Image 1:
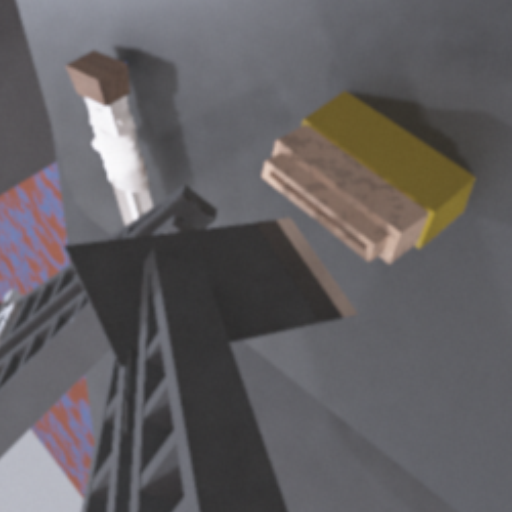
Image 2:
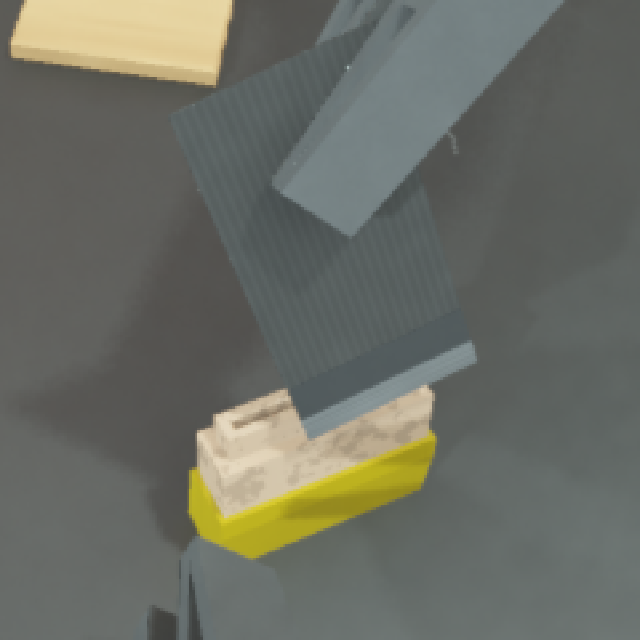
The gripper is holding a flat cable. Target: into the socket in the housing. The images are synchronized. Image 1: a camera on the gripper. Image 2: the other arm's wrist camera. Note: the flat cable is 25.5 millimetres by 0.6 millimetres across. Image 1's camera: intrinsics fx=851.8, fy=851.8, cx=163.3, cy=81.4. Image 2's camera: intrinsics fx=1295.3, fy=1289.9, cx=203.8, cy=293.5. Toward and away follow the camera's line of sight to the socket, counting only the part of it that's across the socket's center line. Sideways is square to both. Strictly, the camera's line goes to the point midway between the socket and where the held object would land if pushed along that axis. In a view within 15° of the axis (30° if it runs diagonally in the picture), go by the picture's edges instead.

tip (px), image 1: (321, 264)
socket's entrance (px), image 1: (315, 209)
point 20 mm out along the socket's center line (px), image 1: (248, 251)
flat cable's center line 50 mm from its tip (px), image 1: (112, 299)
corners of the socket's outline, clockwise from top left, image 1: (270, 170), (366, 245), (364, 251), (268, 175)
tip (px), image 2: (392, 399)
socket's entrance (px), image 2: (317, 391)
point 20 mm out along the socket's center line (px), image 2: (321, 294)
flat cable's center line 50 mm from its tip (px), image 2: (282, 99)
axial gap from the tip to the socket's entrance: 3.4 mm
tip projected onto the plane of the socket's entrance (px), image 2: (390, 415)
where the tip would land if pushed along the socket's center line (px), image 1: (332, 257)

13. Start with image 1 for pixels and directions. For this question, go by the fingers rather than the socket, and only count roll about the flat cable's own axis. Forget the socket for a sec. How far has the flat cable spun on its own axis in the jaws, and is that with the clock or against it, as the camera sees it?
4 degrees with the clock

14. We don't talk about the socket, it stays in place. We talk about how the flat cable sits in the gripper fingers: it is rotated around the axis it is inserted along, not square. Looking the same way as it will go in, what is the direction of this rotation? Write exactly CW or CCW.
CW

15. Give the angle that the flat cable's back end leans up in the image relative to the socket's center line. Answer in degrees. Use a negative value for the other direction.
18

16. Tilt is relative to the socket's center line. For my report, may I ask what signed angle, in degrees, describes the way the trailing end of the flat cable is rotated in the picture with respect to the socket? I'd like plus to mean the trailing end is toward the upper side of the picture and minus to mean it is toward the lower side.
+18°

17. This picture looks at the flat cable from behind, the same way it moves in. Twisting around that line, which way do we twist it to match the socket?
Counterclockwise.

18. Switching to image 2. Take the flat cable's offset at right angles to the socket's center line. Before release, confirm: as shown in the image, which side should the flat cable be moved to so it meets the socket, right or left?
Left

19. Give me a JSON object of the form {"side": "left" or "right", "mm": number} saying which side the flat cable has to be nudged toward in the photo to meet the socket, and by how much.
{"side": "left", "mm": 10.4}

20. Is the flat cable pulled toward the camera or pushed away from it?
pulled
